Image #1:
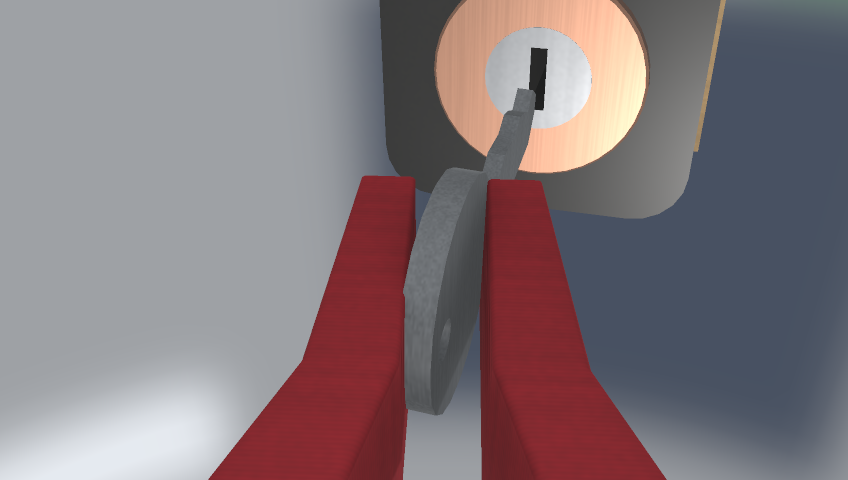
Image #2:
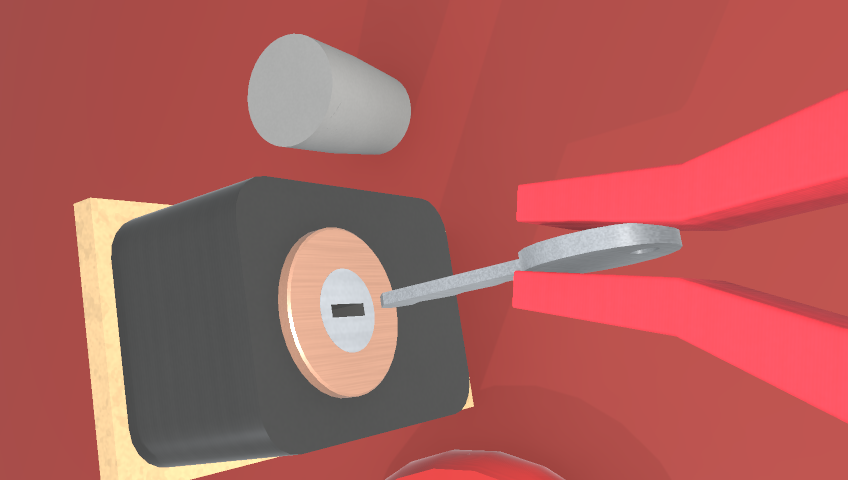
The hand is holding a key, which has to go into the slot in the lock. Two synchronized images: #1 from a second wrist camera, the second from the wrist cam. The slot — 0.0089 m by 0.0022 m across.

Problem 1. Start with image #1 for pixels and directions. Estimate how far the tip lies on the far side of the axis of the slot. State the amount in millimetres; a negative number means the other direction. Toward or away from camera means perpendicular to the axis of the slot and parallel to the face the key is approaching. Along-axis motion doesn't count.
0
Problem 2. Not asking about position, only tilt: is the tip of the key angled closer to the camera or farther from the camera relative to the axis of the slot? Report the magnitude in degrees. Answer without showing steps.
Closer, 3°
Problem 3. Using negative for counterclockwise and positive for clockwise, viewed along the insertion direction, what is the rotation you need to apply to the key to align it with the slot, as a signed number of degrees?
-2°
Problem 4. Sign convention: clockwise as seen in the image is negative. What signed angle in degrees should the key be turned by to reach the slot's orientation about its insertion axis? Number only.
2
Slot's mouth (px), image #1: (537, 79)
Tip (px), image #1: (527, 102)
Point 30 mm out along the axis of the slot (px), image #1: (493, 184)
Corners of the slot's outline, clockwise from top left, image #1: (531, 47), (547, 48), (543, 110), (527, 108)
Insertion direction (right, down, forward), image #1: [0.27, -0.53, 0.80]
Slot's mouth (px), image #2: (348, 310)
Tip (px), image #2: (385, 302)
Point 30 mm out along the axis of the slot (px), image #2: (500, 278)
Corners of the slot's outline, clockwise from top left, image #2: (330, 304), (363, 303), (365, 315), (332, 317)
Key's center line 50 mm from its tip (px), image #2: (673, 233)
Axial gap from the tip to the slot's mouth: 8 mm
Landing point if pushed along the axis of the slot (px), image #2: (348, 310)
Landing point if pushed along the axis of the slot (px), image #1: (537, 79)
